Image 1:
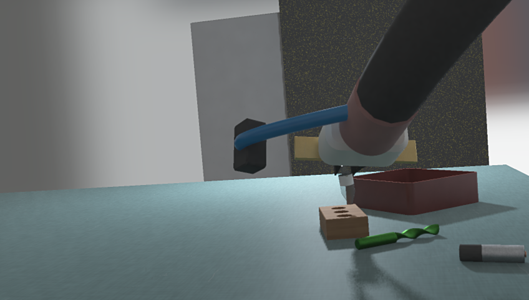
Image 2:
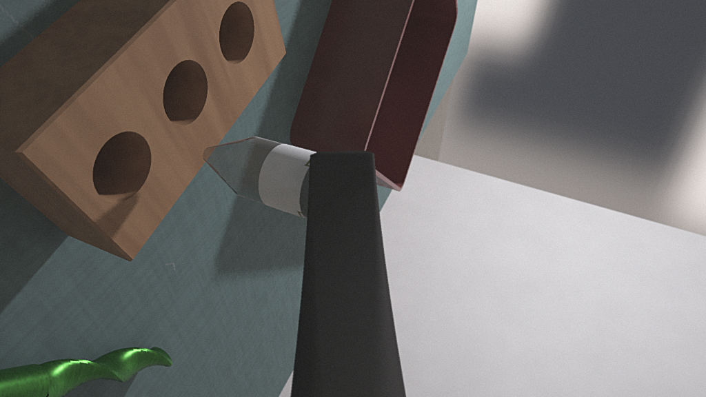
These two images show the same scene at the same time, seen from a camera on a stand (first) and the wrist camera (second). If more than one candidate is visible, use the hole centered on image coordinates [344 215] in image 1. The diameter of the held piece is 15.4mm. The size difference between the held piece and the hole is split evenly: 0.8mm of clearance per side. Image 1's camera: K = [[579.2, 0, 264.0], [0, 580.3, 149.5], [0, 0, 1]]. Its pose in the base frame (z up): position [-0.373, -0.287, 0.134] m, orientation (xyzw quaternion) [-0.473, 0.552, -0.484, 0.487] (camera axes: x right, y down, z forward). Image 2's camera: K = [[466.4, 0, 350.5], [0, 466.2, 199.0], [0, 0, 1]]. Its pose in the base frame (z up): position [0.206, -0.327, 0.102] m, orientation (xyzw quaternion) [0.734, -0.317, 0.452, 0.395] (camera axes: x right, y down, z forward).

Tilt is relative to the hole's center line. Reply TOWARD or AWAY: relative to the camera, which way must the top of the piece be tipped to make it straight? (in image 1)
AWAY
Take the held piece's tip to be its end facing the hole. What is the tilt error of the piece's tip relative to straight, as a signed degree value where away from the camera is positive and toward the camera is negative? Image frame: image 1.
+4°
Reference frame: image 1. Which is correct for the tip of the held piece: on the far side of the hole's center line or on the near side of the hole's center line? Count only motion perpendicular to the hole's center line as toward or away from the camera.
far side
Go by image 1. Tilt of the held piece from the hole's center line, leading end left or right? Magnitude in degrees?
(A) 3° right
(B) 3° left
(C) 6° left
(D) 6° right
D
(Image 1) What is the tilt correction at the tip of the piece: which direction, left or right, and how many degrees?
Left, 6°
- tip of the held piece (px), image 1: (350, 204)
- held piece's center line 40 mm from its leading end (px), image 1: (344, 168)
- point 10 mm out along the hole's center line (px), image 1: (343, 206)
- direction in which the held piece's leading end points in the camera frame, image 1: [0.20, 0.97, 0.11]
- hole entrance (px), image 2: (124, 167)
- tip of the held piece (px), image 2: (208, 154)
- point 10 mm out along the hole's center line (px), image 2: (158, 179)
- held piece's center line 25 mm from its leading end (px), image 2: (287, 178)
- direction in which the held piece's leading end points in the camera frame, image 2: [-0.88, -0.27, 0.40]
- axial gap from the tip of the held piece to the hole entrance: 9 mm
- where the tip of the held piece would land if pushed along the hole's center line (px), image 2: (179, 145)
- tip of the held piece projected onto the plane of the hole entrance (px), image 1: (351, 212)
